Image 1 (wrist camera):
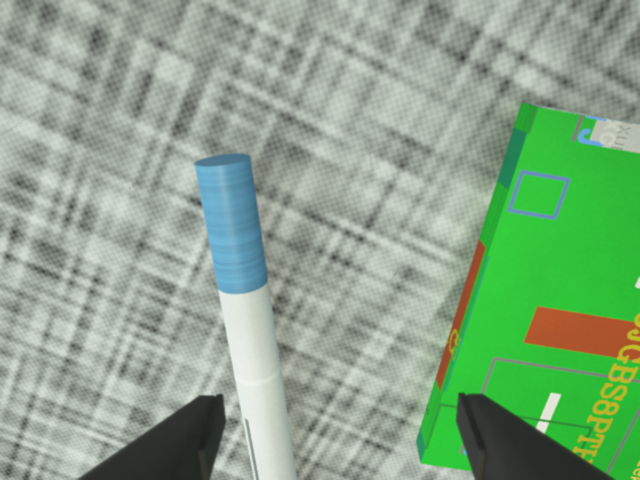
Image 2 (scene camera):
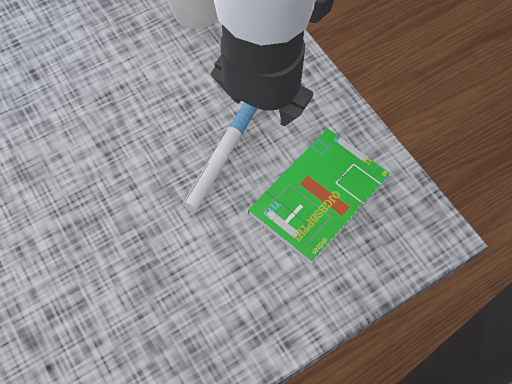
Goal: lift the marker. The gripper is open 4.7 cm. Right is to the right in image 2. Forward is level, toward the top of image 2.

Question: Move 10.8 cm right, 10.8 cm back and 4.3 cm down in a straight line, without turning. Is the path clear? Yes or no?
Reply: Yes
